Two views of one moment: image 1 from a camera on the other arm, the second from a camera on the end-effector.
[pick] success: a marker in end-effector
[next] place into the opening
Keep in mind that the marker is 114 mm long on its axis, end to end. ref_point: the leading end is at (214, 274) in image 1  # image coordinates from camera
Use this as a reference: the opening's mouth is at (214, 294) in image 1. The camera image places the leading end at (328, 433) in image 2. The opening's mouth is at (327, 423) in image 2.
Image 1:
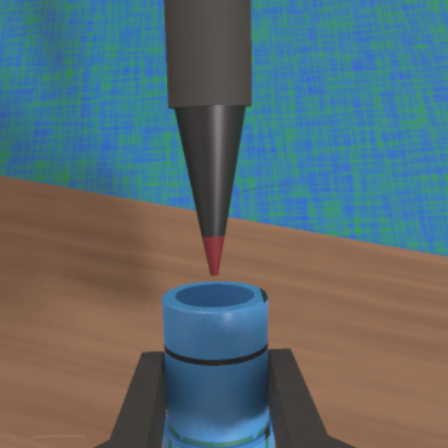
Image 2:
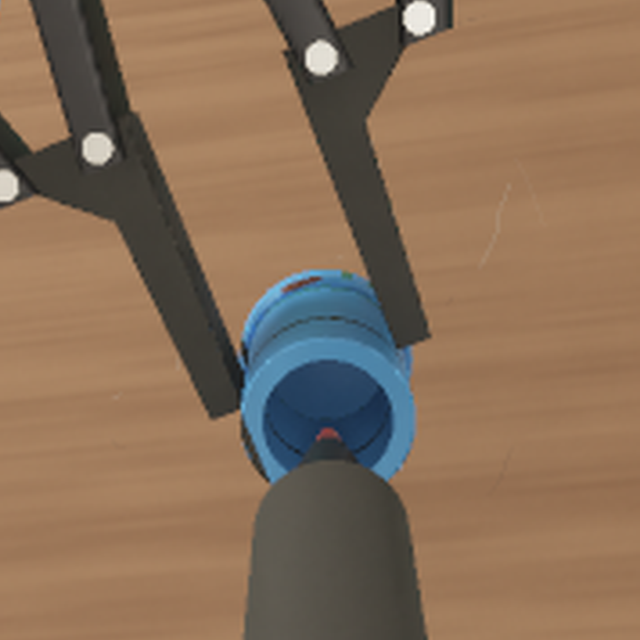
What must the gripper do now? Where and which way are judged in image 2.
It's lined up and straight, so push it straight in.
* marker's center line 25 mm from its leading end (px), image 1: (211, 168)
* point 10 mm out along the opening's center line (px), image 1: (213, 254)
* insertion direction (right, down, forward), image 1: [0.03, 0.97, 0.22]
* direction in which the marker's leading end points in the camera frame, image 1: [0.03, 0.97, 0.22]
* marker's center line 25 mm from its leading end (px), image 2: (330, 494)
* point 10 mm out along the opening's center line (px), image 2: (328, 444)
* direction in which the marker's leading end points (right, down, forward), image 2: [0.01, -0.31, 0.95]
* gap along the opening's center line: 4.9 mm
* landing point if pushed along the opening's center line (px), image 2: (327, 423)
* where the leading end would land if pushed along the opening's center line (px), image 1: (214, 294)
